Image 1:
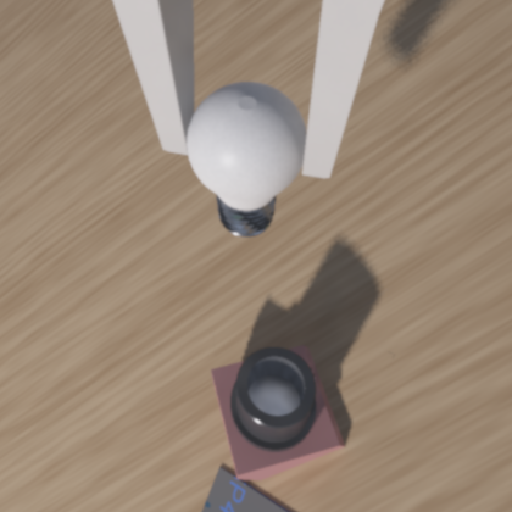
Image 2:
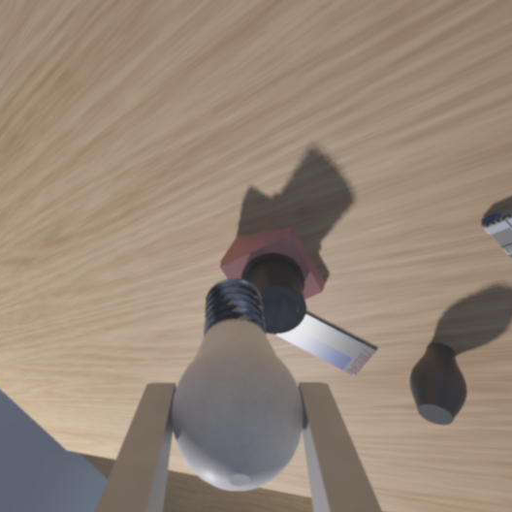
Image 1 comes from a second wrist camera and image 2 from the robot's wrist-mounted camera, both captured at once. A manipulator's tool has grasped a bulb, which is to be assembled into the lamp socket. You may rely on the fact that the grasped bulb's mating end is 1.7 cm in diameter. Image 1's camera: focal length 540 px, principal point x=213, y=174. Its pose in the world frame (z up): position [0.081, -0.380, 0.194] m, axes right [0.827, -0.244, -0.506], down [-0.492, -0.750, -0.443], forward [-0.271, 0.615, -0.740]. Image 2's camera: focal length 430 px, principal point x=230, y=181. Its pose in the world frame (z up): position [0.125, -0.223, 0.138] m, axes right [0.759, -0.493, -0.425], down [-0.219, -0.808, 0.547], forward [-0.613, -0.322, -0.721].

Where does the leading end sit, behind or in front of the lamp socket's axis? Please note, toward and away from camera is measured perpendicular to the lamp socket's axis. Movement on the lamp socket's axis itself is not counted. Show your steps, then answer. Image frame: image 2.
Image 2: leading end at x=233, y=298, lamp socket at x=276, y=311
Image 1: leading end at x=246, y=213, lamp socket at x=276, y=385
Let g be the gap along the axis, d the offset away from image 2's camera, and s the offset to the right in image 2
s ≈ -14.3 mm
In image 2 it looks -5.1 mm out along the axis: 0.63 g + 0.78 d + 0.05 s = -5.1
In image 1 it looks 45.0 mm out along the axis: 0.31 g - 0.95 d + 0.07 s = 45.0
Solving: g = 37.7 mm, d = -36.1 mm
Final answer: In front
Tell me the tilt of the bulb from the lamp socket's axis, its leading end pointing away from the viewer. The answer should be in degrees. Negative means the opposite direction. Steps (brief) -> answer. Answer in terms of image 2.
Leading end at x=233, y=298
30 mm back along its center line: x=236, y=388
If it were straight, that would be at x=234, y=379
The difference has a component of 9.7 px away from the viewer
At about 3.25 px/mm, that's 9.7 / 3.25 = 3.0 mm
Its tail end leans asin(3.0 / 30) = 6° that way, so its leading end points toward the viewer
Final answer: -6
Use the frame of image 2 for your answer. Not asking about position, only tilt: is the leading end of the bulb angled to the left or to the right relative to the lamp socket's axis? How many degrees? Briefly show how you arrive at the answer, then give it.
Leading end at x=233, y=298
30 mm back along its center line: x=236, y=388
If it were straight, that would be at x=234, y=379
The difference has a component of 0.9 px to the right
At about 4.29 px/mm, that's 0.9 / 4.29 = 0.2 mm
Its tail end leans asin(0.2 / 30) = 0° that way
Final answer: 0°
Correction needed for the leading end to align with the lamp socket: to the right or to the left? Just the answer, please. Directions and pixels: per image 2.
Right
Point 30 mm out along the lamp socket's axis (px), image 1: x=282, y=348
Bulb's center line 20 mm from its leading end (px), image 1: x=246, y=176
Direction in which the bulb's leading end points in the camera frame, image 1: [0.05, 0.55, 0.84]
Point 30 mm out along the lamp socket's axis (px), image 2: x=285, y=367
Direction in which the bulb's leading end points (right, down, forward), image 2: [-0.02, -0.46, 0.89]
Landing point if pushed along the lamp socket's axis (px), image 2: x=232, y=236
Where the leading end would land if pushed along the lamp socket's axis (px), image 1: x=245, y=274
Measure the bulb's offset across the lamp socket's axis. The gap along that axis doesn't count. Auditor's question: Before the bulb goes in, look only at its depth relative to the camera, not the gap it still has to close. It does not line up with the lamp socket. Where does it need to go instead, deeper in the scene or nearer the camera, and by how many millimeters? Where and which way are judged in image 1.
Nearer the camera, 36.8 mm
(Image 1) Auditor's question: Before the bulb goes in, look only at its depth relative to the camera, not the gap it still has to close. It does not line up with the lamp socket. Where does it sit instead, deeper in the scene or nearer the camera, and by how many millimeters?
Deeper in the scene, 36.8 mm
